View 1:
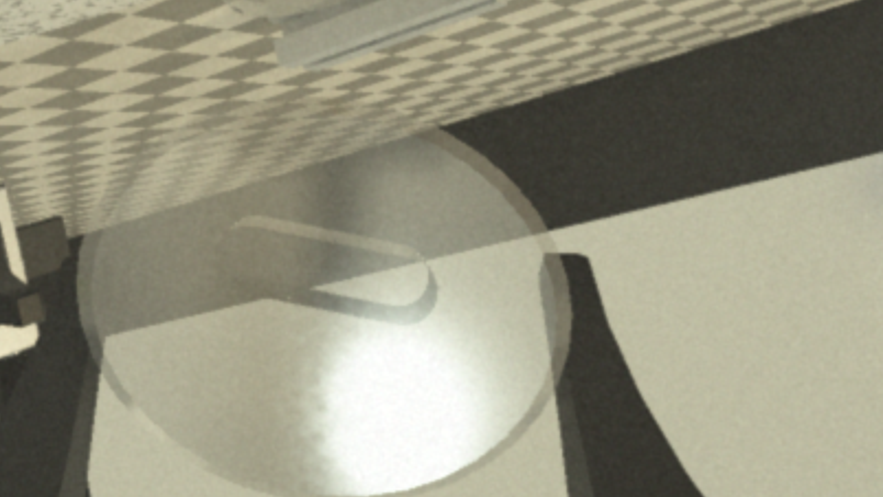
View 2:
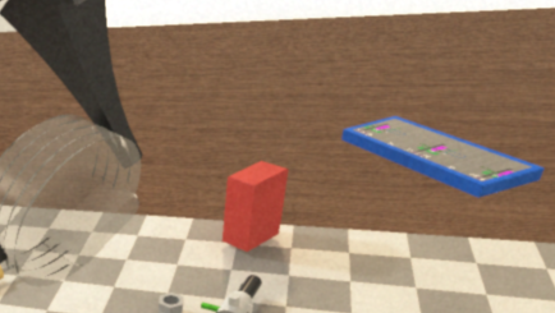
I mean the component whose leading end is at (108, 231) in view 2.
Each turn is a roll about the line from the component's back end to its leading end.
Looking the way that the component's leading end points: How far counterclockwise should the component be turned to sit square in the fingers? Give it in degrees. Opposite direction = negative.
12
